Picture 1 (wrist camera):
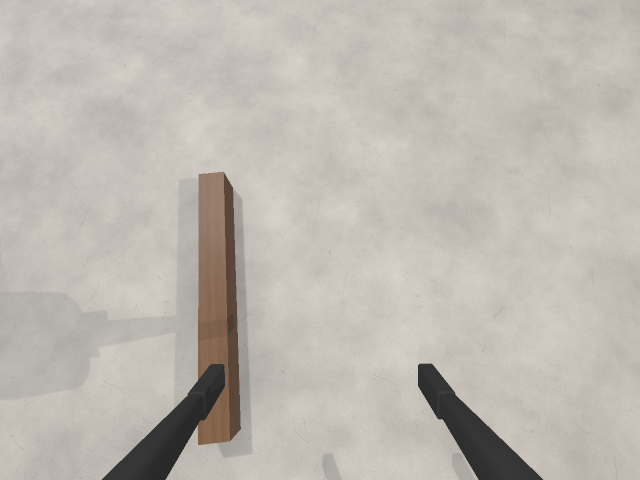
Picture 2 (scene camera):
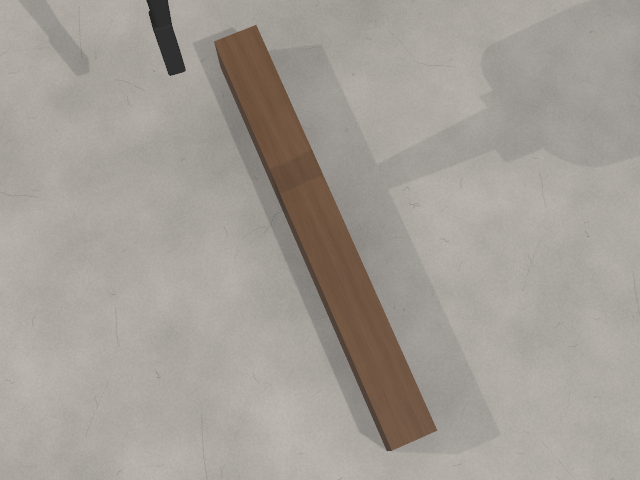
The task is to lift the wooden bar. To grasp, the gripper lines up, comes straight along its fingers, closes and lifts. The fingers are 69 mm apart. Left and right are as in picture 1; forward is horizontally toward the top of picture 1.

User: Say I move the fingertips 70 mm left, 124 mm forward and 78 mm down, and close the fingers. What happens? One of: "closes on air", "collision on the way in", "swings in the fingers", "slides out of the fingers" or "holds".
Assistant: closes on air

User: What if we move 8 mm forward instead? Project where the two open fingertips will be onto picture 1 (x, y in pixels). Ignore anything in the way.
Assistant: [227, 351] and [415, 351]

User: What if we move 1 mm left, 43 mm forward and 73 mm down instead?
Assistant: [264, 287] and [376, 287]

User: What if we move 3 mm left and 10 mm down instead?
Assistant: [224, 372] and [402, 372]

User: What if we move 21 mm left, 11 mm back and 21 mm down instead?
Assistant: [186, 398] and [353, 398]

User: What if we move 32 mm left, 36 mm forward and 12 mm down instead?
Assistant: [166, 281] and [327, 281]

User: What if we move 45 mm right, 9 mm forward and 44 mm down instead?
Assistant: [342, 346] and [481, 345]

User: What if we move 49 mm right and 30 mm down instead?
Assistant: [353, 368] and [508, 367]

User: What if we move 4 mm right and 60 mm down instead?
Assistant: [264, 363] and [392, 363]
